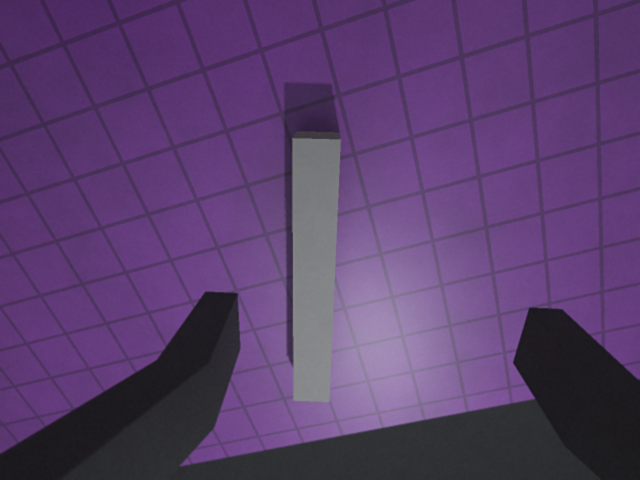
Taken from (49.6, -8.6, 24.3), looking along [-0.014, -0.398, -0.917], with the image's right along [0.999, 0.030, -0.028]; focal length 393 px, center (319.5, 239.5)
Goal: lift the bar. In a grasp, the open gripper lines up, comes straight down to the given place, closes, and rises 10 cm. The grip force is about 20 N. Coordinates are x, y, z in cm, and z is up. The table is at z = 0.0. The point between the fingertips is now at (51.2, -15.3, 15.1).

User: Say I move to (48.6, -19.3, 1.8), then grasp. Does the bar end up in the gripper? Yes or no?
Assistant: Yes

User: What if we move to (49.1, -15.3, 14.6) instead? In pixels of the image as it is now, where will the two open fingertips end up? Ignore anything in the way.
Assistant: (173, 310) and (443, 324)

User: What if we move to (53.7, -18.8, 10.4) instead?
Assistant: (324, 328) and (511, 337)

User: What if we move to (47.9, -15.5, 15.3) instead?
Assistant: (122, 329) and (405, 344)

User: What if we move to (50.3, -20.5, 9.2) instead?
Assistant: (251, 340) and (420, 348)

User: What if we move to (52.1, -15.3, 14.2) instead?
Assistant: (274, 306) and (537, 320)

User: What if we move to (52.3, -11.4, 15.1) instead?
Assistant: (273, 192) and (601, 207)

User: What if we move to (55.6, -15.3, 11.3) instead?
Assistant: (378, 267) and (594, 278)

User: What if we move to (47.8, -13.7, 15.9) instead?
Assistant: (93, 283) and (414, 299)
